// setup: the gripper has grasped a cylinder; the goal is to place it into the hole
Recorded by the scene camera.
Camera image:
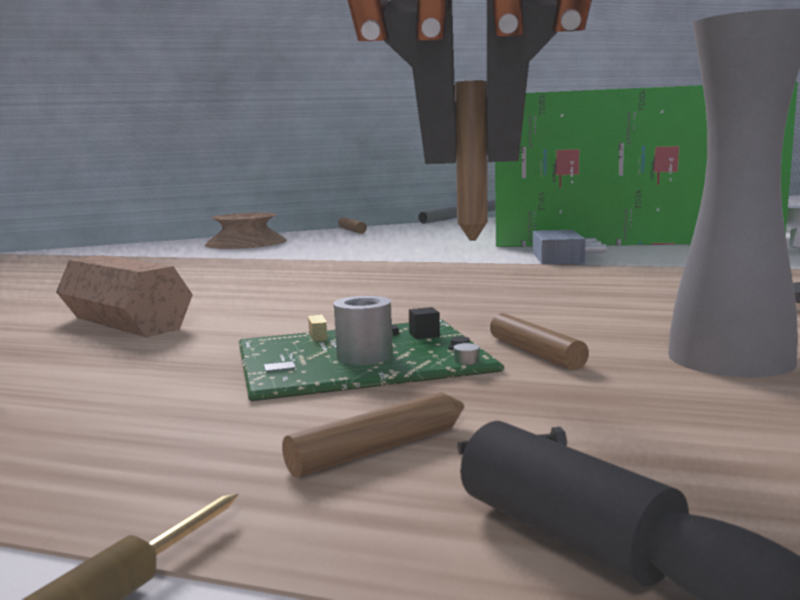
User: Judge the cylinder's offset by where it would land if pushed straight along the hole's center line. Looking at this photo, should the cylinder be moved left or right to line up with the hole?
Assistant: It should be moved left.

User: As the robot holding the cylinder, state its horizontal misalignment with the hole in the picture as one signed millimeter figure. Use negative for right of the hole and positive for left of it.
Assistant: -33.2 mm

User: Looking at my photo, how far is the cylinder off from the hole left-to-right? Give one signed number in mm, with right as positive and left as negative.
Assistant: +33.2 mm
